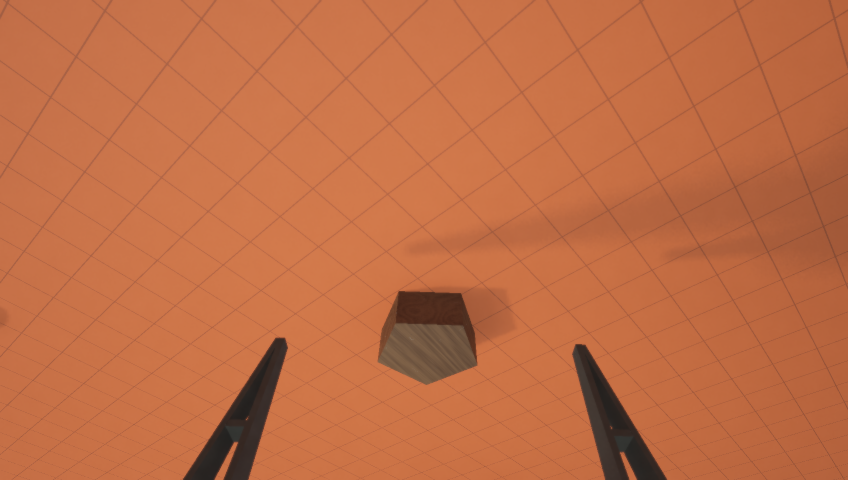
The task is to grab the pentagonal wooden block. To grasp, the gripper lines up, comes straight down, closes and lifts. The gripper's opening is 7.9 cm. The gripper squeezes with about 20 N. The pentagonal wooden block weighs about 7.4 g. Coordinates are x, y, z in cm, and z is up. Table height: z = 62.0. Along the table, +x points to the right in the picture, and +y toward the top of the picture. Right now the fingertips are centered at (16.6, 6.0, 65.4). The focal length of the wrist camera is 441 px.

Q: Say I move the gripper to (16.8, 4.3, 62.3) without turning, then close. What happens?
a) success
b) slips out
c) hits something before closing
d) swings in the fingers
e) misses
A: a

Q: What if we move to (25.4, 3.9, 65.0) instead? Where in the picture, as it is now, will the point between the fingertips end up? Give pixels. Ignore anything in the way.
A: (714, 386)

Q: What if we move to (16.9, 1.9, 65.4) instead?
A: (437, 425)
